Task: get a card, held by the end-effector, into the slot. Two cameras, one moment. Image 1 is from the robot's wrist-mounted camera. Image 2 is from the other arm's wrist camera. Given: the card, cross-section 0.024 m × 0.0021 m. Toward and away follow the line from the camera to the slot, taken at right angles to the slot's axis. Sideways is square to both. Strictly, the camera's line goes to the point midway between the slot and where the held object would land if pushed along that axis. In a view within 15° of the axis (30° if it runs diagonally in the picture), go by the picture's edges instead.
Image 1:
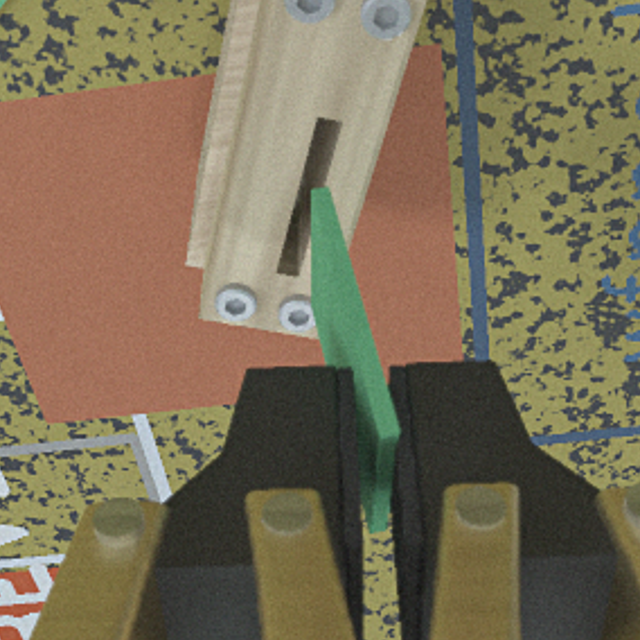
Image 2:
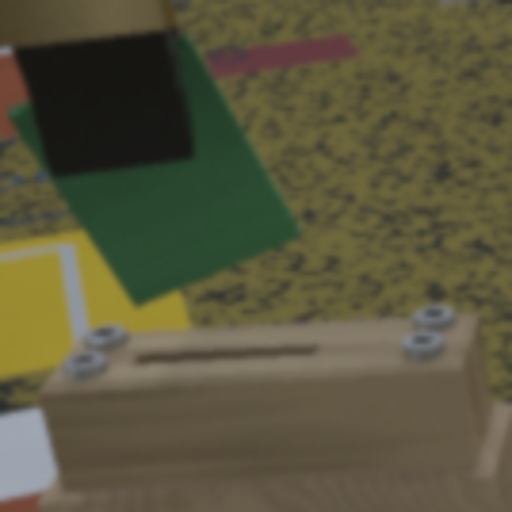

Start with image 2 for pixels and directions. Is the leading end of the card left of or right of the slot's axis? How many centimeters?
right, 0.14 cm

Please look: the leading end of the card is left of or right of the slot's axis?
right

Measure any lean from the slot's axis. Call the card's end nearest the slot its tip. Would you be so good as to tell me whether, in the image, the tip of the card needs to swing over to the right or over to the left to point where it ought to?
It needs to swing 17.2° over to the left.

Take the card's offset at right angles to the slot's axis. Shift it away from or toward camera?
Away

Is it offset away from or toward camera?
Toward

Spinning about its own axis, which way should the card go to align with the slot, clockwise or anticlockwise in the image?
It should go clockwise.

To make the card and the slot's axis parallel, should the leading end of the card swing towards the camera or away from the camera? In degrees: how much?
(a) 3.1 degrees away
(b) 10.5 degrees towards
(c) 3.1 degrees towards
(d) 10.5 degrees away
b

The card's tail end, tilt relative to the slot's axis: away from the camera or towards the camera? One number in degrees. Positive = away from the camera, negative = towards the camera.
-10.5
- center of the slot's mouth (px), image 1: (307, 201)
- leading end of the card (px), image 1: (319, 251)
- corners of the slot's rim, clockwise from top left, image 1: (317, 116), (342, 121), (298, 277), (275, 273)
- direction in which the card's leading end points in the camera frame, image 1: [-0.21, -0.81, 0.55]
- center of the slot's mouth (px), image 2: (226, 354)
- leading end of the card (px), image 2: (219, 269)
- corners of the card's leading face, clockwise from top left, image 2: (135, 301), (301, 230), (303, 237), (136, 309)
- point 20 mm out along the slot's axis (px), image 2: (197, 218)
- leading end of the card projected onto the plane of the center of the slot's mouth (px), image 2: (237, 356)
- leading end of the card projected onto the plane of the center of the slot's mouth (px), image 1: (317, 191)
